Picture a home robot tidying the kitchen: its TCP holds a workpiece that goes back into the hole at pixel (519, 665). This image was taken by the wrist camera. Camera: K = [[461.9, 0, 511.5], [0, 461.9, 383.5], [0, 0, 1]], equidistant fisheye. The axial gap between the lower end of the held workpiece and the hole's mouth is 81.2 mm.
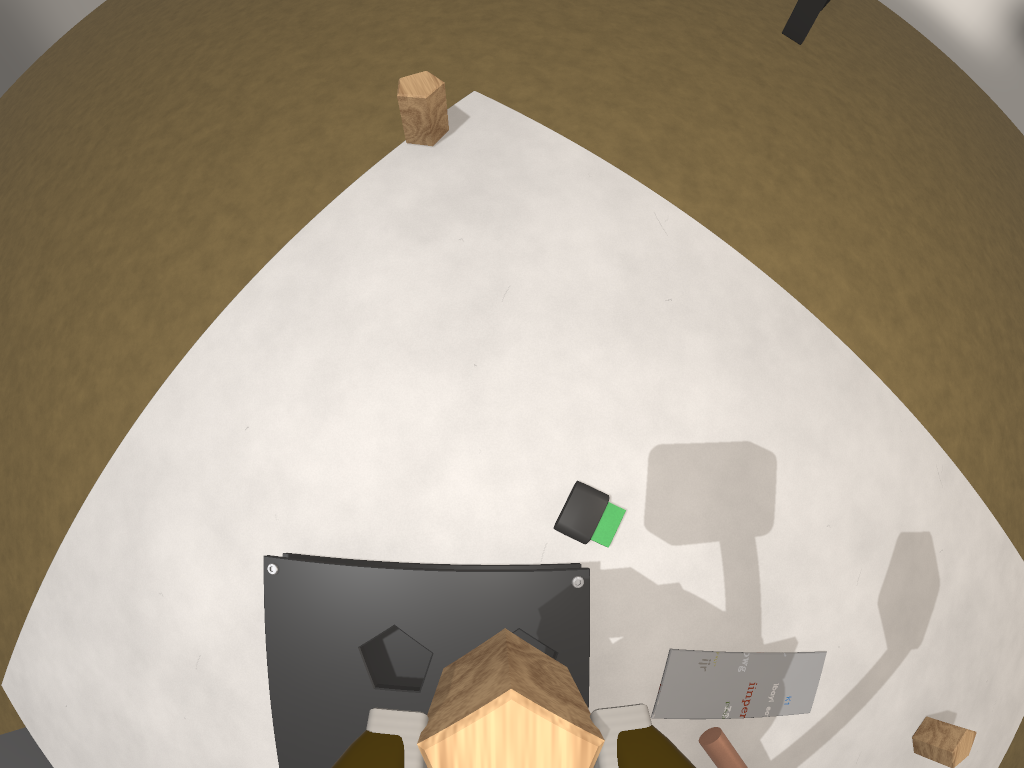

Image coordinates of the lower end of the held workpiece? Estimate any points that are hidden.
(505, 685)
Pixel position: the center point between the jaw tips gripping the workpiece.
(509, 730)
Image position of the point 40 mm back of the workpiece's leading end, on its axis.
(510, 760)
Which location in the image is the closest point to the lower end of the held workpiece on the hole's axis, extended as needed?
(535, 754)
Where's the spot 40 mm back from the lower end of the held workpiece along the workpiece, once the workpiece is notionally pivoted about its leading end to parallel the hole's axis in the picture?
(510, 760)
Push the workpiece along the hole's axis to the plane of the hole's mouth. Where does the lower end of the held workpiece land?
(501, 618)
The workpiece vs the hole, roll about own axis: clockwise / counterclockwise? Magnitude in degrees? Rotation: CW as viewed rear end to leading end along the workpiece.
0°
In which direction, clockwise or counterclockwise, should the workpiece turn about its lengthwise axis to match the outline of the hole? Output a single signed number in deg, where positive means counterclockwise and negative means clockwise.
0
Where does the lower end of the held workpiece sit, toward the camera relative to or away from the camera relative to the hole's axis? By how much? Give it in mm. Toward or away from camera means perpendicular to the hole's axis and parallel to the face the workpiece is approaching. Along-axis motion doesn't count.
toward, 22 mm
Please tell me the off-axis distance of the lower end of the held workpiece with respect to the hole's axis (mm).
23 mm
